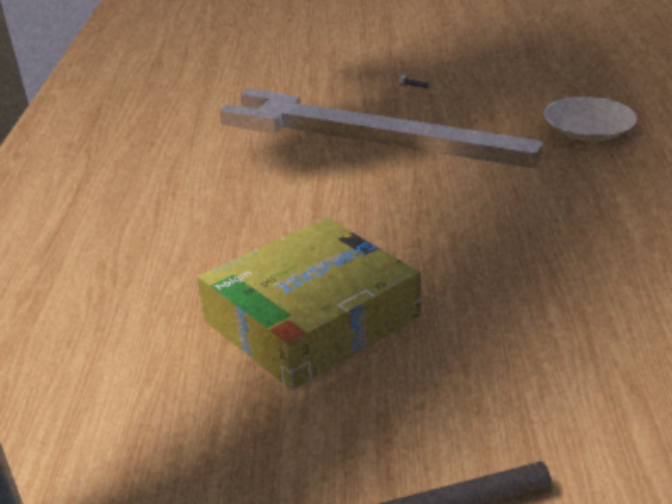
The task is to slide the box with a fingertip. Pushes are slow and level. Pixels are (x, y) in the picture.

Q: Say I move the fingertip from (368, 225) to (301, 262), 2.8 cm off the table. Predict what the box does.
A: It slides, and turns counterclockwise by about 25° (seen from above).

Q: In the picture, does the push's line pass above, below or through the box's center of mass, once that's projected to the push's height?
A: Above it

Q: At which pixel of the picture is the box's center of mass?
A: (310, 297)

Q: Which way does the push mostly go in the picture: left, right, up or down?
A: left
